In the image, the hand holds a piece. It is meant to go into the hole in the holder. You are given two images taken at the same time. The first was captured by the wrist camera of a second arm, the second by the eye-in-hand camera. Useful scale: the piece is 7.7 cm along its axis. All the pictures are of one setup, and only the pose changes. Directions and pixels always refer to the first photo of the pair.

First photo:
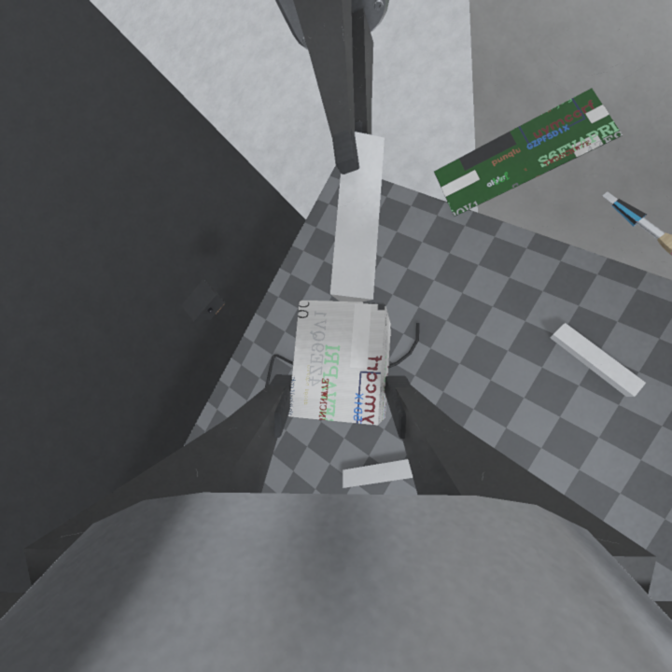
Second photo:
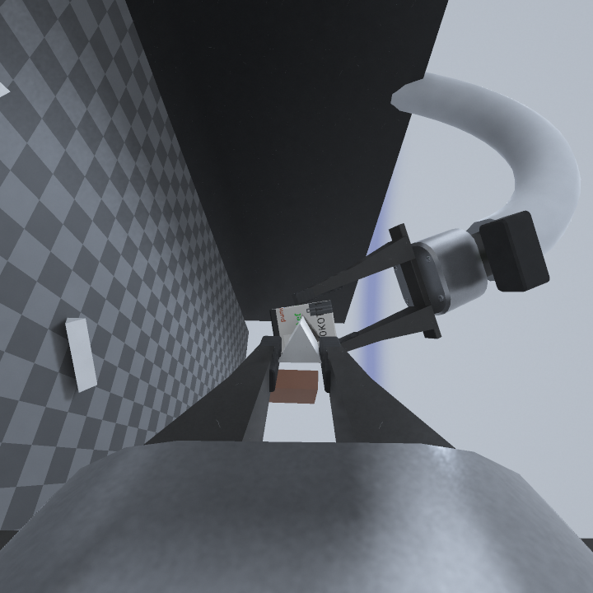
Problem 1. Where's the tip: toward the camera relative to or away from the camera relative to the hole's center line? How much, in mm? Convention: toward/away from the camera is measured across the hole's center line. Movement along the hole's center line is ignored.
Away, 1 mm

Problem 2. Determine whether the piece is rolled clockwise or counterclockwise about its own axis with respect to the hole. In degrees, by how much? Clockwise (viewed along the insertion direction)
Clockwise, 10°
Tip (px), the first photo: (349, 299)

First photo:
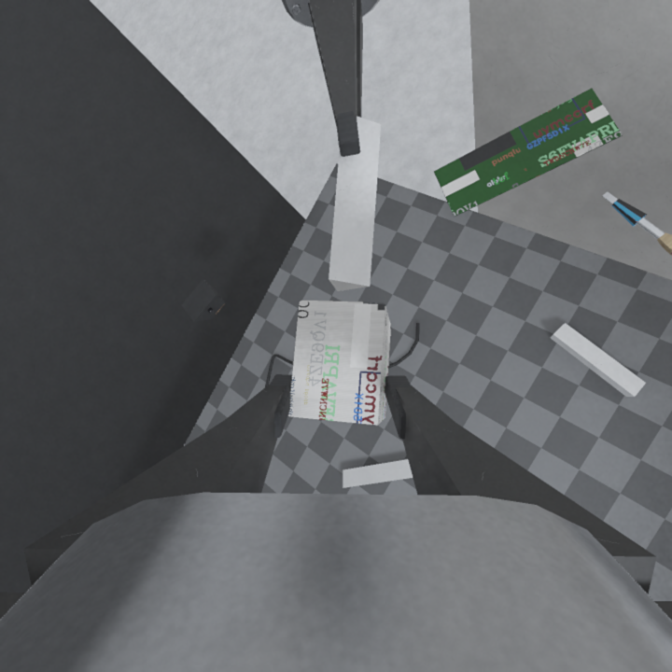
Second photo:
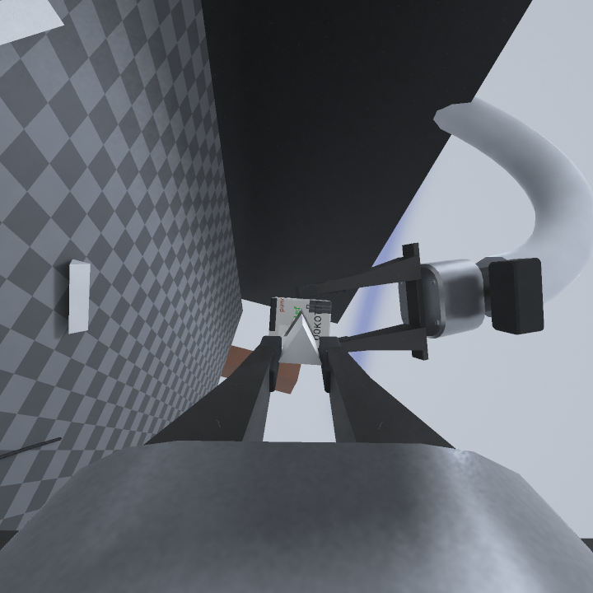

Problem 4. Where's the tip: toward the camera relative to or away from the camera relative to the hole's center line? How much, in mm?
Toward, 1 mm

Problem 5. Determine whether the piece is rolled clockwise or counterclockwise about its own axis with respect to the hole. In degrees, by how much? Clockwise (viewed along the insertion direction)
0°
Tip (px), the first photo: (345, 285)
